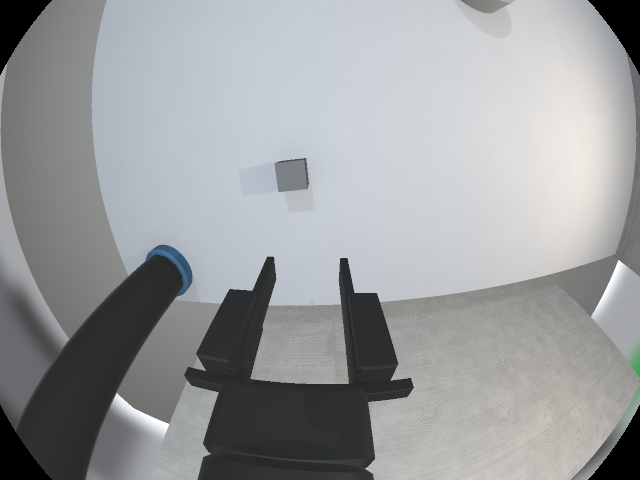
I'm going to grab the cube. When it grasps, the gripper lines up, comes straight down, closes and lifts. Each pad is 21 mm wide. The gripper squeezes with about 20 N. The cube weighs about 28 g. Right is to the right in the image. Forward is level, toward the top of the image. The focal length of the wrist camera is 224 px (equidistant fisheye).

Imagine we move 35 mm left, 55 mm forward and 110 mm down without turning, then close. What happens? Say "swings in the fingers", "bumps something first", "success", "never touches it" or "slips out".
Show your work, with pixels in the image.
Open fingertips: [260, 176] and [302, 175]
Their height above the table: 11 mm
Way in: a finger hits the cube at [301, 187].
Answer: bumps something first

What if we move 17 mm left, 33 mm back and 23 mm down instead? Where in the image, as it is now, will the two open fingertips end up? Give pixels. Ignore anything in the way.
[265, 285] and [317, 286]

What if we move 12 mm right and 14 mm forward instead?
[289, 253] and [356, 254]

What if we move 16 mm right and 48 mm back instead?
[298, 314] and [354, 315]

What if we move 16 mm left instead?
[255, 268] and [317, 269]

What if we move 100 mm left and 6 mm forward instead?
[168, 257] and [214, 260]

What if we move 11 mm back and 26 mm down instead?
[281, 264] and [336, 265]

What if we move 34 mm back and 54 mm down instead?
[287, 268] and [334, 269]
